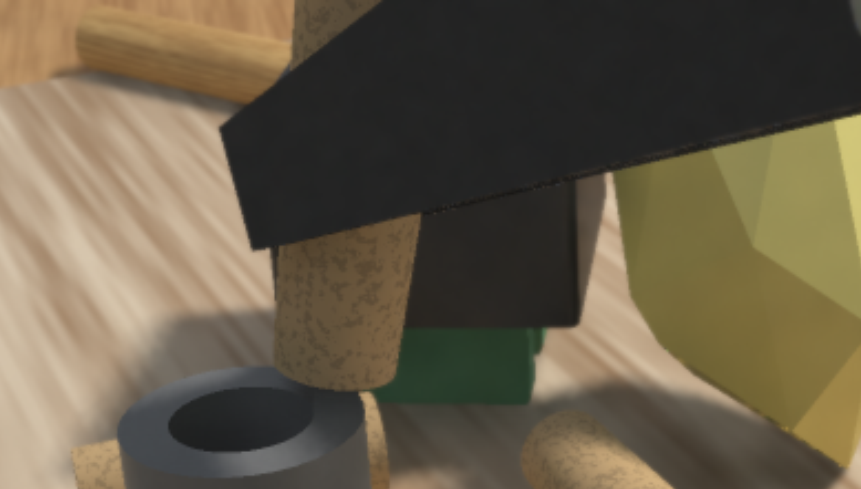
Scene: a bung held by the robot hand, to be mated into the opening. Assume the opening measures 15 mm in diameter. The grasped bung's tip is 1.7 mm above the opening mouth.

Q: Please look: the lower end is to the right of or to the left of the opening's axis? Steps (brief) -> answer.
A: Lower end at [334, 365], opening at [241, 418]
Gap along the axis ≈ 1.7 mm
Pushed straight in, it lands at [335, 380]
Its miss has a component of 98.0 px to the right
Scale that way ≈ 9.64 px/mm
Offset = 98.0 / 9.64 = 10.2 mm
=> right
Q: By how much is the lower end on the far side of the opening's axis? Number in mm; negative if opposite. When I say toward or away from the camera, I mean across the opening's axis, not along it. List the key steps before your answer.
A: Lower end at [334, 365], opening at [241, 418]
Gap along the axis ≈ 1.7 mm
Pushed straight in, it lands at [335, 380]
Its miss has a component of 28.7 px further from the camera
Scale that way ≈ 4.16 px/mm
Offset = 28.7 / 4.16 = 6.9 mm
=> 6.9
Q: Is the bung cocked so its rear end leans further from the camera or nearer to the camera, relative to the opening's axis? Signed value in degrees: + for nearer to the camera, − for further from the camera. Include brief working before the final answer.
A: If it were straight, the bung would be seen about 65° from end-on
It's seen about 67° from end-on
Its rear end leans 67 - 65 = 2° further from the camera, so its lower end points nearer to the camera
=> -2
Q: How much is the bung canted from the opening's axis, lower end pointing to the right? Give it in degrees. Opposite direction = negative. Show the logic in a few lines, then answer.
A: Lower end at [334, 365]
30 mm back along its center line: [364, 84]
If it were straight, that would be at [308, 86]
The difference has a component of 56.3 px to the right
At about 10.2 px/mm, that's 56.3 / 10.2 = 5.5 mm
Its rear end leans asin(5.5 / 30) = 11° that way, so its lower end points to the left
=> -11
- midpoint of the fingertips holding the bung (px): [331, 171]
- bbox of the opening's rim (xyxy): [168, 387, 313, 452]
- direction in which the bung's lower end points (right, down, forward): [-0.12, 0.88, 0.45]
